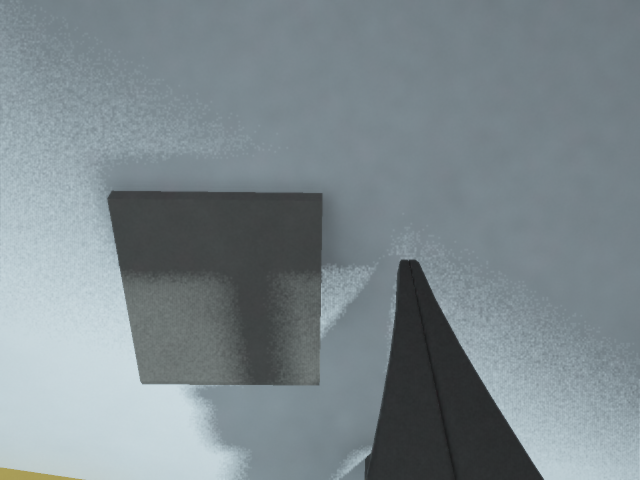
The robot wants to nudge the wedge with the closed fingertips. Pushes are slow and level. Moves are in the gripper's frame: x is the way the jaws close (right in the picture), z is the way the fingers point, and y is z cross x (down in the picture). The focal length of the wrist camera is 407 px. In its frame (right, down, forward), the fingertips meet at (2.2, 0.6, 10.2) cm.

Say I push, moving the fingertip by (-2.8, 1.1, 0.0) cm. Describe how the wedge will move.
It slides along with almost no turn.

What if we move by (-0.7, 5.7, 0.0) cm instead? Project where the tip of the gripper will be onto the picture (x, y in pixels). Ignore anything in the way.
(360, 371)

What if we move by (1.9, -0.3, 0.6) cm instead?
(481, 238)

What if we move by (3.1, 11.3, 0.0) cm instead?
(434, 430)

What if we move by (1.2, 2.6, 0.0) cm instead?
(431, 322)

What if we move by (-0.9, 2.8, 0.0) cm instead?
(363, 326)
